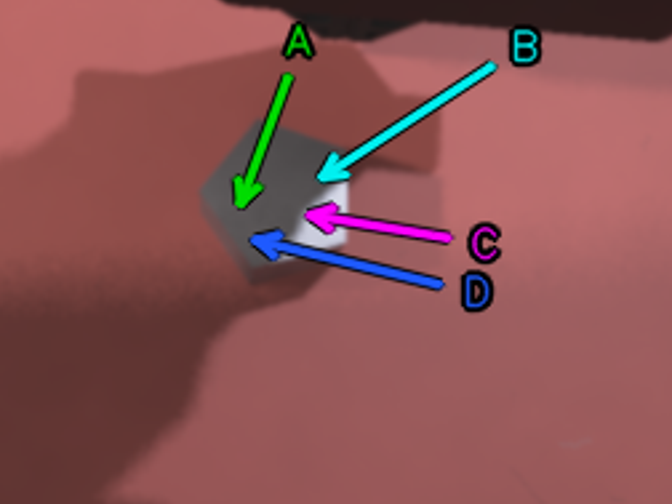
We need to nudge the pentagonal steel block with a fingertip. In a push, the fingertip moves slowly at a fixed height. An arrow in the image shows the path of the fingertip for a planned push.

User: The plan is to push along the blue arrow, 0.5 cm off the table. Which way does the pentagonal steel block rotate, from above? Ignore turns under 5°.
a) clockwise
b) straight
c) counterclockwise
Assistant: a

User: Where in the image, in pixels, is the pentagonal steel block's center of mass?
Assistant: (278, 205)

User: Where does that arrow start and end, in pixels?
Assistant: From (439, 284) to (256, 240)
